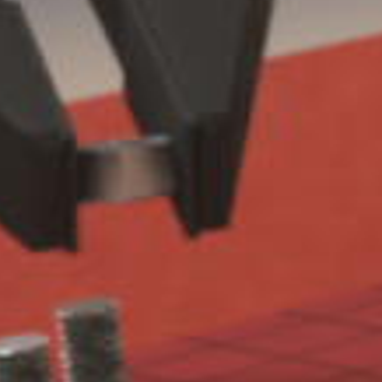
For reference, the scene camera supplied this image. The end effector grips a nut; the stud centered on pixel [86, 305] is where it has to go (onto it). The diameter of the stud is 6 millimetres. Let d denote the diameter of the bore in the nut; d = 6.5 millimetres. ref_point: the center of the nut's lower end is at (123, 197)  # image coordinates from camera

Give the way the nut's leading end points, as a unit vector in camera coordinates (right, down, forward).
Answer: [0.08, 0.99, 0.06]
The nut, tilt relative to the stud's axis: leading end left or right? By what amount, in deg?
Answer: Left, 2 degrees
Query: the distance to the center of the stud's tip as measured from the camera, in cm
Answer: 42.3 cm
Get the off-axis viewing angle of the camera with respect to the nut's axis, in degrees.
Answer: 85 degrees
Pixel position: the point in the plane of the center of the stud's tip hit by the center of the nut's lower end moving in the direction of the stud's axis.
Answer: (136, 302)
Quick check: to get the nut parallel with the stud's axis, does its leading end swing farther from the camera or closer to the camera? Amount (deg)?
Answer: Farther, 5 degrees
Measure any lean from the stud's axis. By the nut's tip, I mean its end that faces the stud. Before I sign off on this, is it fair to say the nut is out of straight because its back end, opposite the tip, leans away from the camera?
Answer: Yes
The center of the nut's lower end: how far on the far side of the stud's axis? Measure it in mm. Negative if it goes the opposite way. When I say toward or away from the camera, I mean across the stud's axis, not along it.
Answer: -1.7
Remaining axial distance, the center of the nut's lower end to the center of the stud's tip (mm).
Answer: 10.2 mm
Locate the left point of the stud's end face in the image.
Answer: (55, 309)
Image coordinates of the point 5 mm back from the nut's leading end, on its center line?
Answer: (117, 145)
